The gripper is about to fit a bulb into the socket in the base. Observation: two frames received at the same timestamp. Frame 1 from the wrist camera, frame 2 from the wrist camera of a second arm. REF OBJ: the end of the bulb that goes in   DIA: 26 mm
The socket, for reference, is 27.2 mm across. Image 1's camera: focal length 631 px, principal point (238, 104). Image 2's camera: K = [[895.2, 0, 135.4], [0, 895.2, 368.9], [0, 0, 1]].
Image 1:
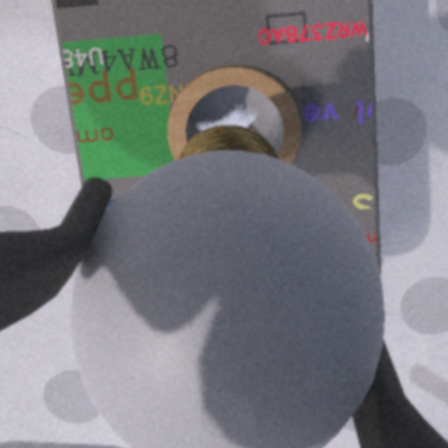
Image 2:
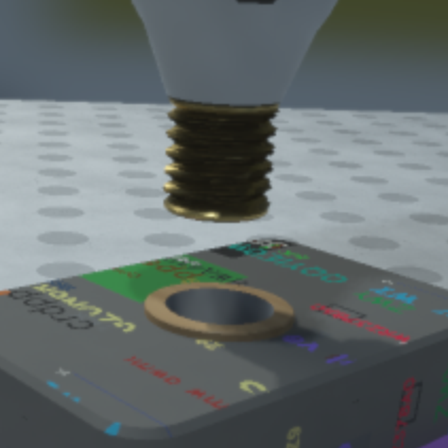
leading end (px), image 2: (215, 209)
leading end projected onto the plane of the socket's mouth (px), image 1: (229, 141)
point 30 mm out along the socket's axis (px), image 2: (229, 184)
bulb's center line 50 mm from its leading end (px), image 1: (228, 284)
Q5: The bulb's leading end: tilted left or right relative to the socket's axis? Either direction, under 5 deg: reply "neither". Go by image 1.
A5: neither
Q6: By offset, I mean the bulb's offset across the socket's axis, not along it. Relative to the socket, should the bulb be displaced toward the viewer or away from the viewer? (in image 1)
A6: Toward the viewer
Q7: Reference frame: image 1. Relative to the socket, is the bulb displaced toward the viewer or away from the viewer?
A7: Away from the viewer
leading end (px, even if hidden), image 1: (228, 172)
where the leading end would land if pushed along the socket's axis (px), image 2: (207, 305)
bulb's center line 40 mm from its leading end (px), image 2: (229, 30)
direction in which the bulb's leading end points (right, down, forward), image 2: [-0.04, 0.91, 0.41]
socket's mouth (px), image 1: (234, 132)
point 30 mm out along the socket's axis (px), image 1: (234, 171)
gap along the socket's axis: 24.0 mm
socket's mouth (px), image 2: (219, 305)
